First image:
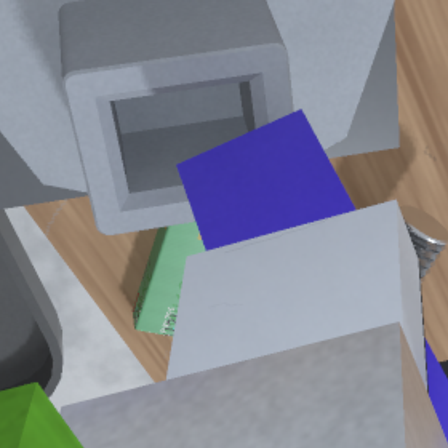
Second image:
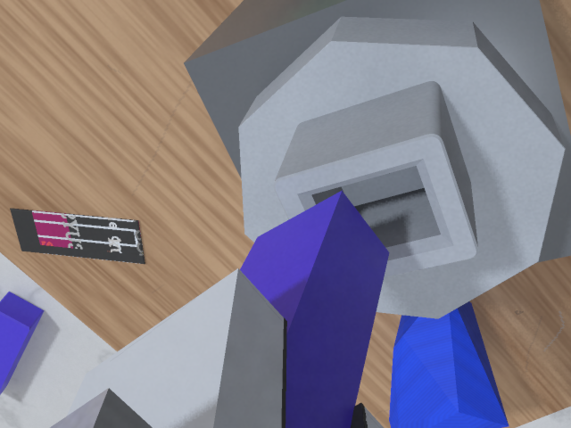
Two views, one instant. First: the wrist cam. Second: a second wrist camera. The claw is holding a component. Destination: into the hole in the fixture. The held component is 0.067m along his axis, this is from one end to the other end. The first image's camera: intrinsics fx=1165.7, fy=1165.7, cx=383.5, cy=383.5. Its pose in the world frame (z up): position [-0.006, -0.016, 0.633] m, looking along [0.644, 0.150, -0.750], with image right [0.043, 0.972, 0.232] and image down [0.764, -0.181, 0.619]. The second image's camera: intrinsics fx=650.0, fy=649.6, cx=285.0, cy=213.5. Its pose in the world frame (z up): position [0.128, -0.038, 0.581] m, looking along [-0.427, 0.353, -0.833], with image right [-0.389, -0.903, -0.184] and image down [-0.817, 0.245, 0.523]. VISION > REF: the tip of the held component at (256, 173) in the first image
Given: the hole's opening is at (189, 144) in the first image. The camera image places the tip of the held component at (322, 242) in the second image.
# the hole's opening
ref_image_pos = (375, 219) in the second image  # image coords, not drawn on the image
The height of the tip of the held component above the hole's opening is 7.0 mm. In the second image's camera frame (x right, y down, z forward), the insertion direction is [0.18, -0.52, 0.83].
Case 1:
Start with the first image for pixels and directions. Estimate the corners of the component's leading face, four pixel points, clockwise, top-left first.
(182, 164), (297, 112), (325, 183), (216, 231)
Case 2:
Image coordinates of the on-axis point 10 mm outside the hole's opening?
(197, 178)
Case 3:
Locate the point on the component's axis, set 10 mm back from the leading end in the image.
(272, 211)
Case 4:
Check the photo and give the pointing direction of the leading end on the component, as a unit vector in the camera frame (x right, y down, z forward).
[-0.30, -0.63, 0.72]
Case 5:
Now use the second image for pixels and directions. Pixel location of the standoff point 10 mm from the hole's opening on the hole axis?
(371, 252)
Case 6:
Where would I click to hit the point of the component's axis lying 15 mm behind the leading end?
(301, 296)
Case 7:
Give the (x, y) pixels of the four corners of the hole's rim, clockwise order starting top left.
(310, 199), (416, 170), (441, 240), (338, 263)
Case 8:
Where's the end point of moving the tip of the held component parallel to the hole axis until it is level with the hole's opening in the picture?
(328, 220)
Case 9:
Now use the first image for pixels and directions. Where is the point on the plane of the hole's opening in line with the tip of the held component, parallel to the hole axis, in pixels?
(248, 150)
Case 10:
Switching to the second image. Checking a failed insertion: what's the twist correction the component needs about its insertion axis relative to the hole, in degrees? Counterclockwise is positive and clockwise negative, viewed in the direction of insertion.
-15°
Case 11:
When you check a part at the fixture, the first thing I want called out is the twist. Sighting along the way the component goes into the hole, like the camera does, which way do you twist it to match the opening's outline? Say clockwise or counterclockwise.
clockwise
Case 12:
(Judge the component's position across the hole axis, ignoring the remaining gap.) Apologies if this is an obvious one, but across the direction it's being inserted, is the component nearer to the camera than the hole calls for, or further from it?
further
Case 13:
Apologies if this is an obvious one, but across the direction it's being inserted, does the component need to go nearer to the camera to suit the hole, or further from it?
nearer
